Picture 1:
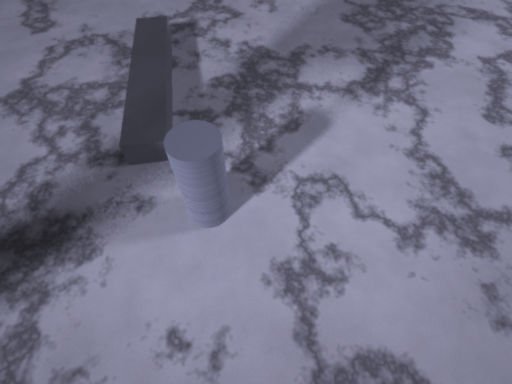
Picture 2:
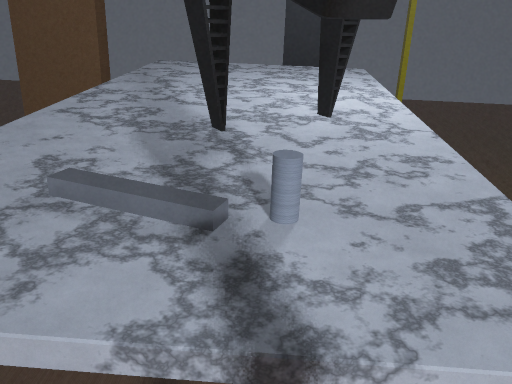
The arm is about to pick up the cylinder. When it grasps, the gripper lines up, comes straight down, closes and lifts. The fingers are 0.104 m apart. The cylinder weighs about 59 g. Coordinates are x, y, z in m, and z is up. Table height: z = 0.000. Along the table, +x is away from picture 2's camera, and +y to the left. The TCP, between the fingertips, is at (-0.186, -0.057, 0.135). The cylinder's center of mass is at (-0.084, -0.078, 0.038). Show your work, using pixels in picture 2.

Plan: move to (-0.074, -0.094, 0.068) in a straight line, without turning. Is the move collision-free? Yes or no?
Path of the gripper's tip: (275, 121) to (301, 158)
Height above the table: 0.135 m to 0.068 m
Nothing is in the way.
Answer: Yes
